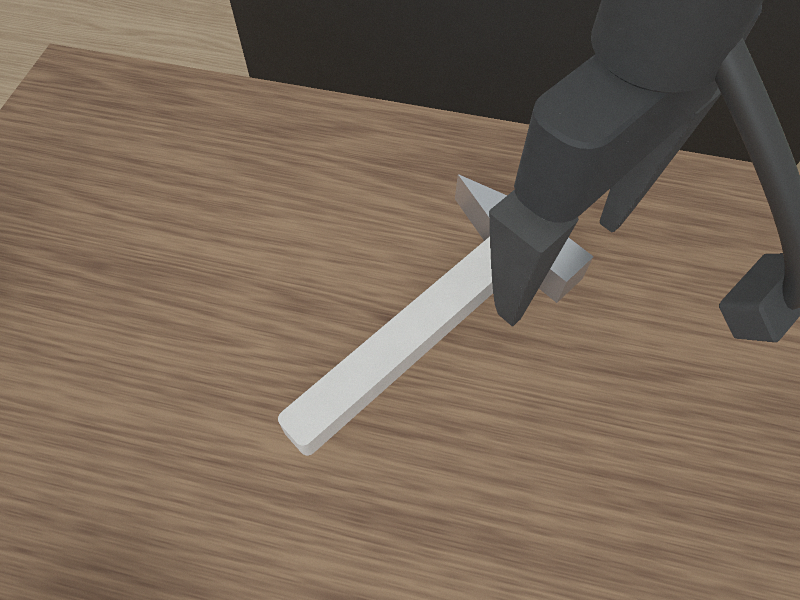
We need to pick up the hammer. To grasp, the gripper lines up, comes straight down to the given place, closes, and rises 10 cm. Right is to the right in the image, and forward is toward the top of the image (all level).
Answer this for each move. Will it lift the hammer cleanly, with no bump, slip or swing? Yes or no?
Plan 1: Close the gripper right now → Yes
